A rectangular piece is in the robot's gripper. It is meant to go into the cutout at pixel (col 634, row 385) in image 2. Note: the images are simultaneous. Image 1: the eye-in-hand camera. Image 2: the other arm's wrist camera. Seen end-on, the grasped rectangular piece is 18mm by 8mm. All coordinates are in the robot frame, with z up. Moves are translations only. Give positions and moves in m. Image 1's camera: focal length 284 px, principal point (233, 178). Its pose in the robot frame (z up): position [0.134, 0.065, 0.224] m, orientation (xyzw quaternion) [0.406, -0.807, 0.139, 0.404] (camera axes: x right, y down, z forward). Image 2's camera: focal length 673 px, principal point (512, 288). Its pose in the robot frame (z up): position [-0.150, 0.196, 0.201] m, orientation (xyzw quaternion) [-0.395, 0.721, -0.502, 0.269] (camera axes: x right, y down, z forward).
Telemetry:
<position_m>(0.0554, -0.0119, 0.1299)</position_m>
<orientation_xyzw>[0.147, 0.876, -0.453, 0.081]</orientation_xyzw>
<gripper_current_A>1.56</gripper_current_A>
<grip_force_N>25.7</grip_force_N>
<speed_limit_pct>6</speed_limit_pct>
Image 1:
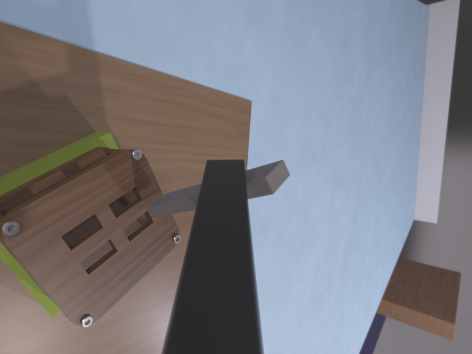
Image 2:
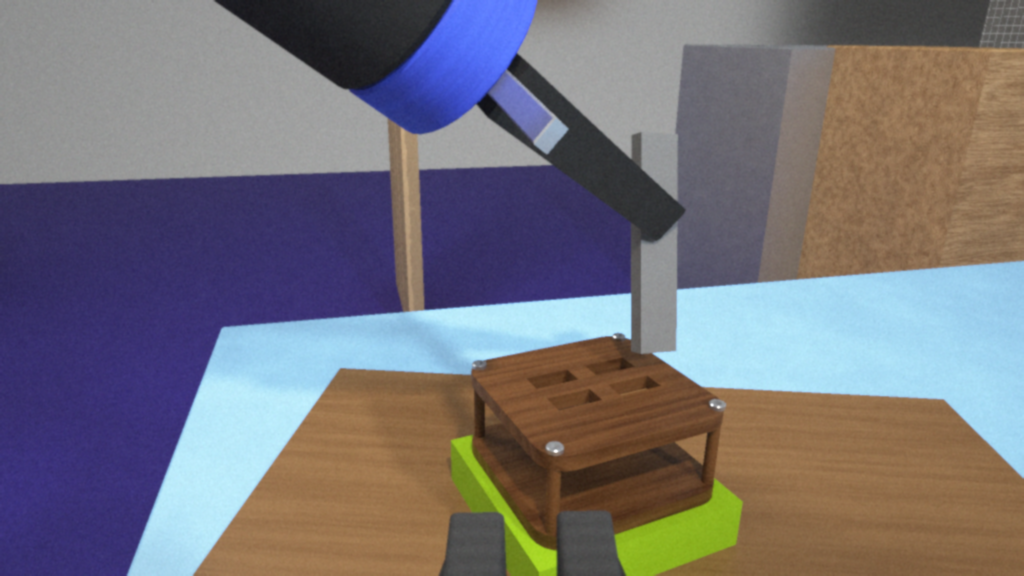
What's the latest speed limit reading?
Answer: 6%
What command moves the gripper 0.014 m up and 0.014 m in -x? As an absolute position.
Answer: (0.0414, -0.0119, 0.1439)
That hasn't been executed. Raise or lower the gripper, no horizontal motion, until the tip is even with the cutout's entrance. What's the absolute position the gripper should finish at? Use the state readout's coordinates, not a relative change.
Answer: (0.0554, -0.0119, 0.1205)
